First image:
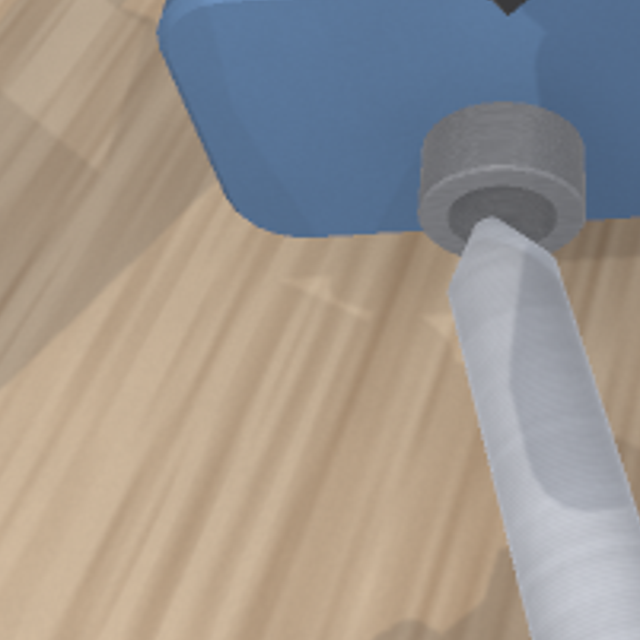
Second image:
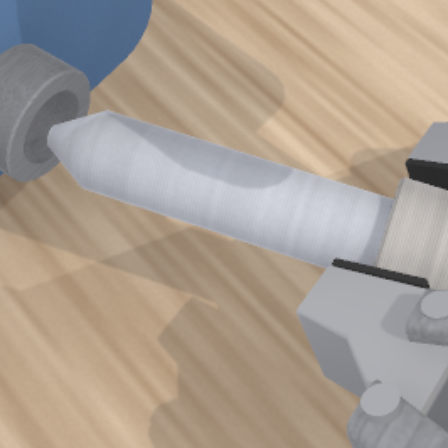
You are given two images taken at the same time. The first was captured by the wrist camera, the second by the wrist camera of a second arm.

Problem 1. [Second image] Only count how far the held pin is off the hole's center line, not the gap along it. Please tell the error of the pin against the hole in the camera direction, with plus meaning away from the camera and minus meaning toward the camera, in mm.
-1.4 mm
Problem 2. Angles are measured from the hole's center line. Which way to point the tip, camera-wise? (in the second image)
Away from the camera.
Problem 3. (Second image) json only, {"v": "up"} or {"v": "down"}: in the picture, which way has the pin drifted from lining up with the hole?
{"v": "down"}
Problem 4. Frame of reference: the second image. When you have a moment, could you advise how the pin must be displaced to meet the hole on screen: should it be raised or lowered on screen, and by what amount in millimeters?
Raised, 1.1 mm
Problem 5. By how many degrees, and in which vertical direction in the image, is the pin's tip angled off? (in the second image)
12.5° down
